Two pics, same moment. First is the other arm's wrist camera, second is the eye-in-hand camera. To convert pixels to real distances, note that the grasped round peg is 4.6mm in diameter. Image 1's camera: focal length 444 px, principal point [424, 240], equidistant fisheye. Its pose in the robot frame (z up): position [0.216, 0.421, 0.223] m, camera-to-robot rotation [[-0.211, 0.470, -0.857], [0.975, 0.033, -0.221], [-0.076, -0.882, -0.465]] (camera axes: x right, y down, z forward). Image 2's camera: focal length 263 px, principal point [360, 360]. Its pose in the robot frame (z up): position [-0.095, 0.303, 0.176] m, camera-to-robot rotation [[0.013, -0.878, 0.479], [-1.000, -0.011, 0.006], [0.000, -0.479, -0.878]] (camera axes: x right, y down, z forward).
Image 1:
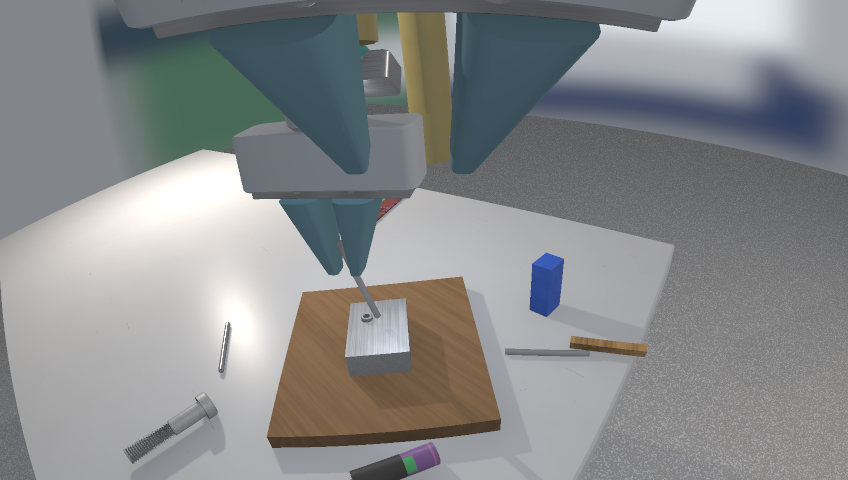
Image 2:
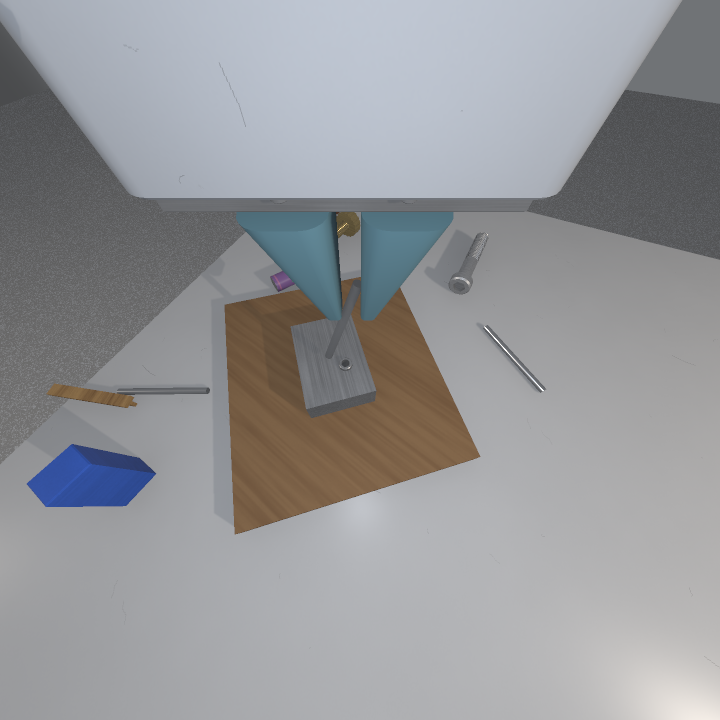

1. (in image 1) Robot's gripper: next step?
Tilt the grasped round peg's top 16° right and 6° toward the camera, pivoting on its leading end. Move the grasped round peg 8 mm left and 7 mm away from the camera. Then slide it straight in.
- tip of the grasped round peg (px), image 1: [378, 316]
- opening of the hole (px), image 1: [366, 315]
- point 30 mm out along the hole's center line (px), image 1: [360, 281]
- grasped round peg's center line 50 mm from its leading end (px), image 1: [346, 257]
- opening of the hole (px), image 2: [345, 363]
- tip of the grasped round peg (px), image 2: [328, 355]
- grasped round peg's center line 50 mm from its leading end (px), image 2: [350, 302]
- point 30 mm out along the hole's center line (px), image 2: [342, 336]
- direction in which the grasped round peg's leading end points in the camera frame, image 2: [-0.30, 0.47, 0.83]
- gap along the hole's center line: 3 mm
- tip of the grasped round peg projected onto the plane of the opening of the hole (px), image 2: [329, 358]
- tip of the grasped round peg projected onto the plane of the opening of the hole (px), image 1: [378, 320]
